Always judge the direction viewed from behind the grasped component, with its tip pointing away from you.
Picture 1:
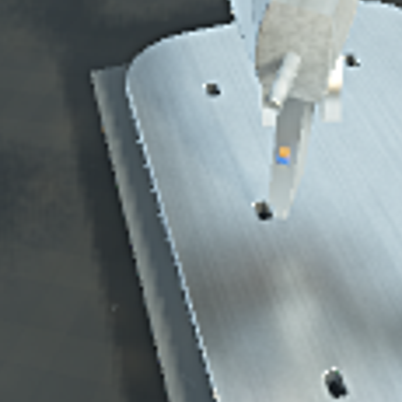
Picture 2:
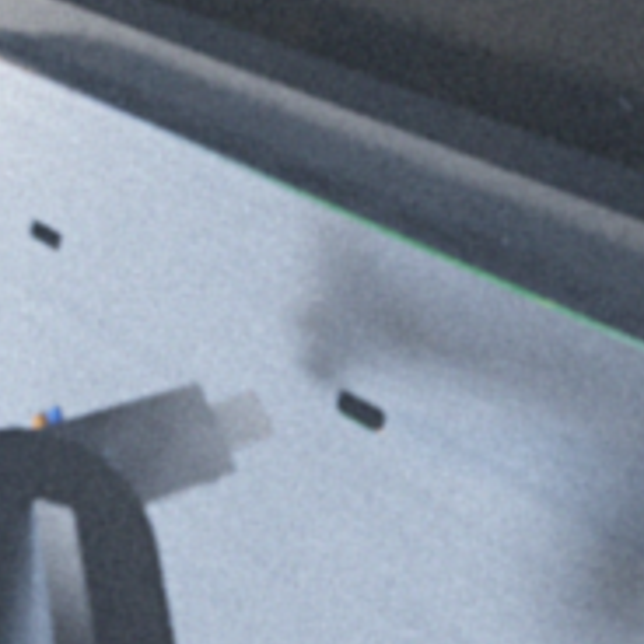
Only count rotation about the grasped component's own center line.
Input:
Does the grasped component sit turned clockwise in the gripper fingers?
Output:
yes
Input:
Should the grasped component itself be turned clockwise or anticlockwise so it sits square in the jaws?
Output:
anticlockwise
